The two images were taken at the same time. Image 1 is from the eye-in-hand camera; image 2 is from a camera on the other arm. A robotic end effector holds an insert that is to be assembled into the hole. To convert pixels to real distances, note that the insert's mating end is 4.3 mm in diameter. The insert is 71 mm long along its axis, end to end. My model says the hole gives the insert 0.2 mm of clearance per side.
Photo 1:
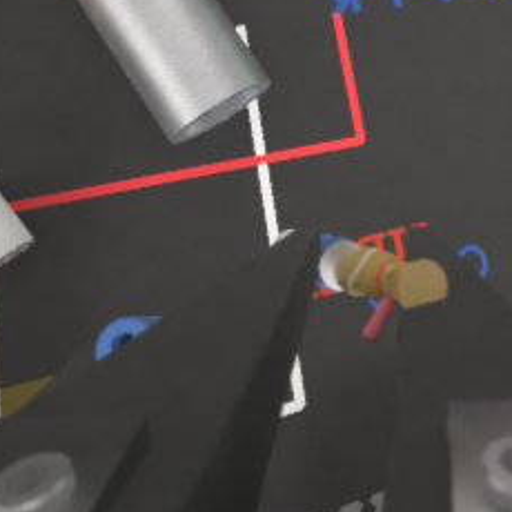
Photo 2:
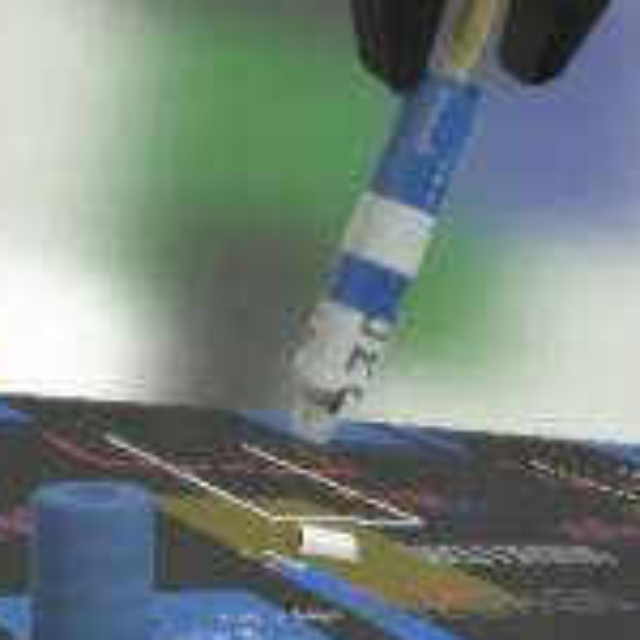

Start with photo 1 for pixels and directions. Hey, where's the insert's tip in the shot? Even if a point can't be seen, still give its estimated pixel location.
[284, 248]
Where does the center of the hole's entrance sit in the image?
[123, 345]
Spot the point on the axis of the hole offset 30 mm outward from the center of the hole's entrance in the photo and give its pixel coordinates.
[66, 353]
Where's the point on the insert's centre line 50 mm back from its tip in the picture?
[364, 271]
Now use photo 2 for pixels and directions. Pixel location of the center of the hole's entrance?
[93, 492]
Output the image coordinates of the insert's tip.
[307, 436]
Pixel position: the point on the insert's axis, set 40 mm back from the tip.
[449, 82]
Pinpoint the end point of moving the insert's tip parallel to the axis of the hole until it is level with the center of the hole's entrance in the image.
[307, 444]
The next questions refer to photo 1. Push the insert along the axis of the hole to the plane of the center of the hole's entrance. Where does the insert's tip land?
[284, 249]
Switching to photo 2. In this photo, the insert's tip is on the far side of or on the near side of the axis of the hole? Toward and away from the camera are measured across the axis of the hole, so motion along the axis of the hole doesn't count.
Far side
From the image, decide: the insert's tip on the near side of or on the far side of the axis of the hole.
Far side
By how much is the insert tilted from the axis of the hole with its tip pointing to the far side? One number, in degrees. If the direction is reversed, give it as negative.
1
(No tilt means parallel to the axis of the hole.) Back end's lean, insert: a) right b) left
a
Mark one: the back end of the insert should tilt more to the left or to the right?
left
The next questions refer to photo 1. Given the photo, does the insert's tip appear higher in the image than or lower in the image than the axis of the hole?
Higher
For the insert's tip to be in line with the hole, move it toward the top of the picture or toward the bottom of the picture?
Down
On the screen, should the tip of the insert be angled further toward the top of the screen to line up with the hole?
No
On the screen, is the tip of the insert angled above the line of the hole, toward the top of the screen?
Yes
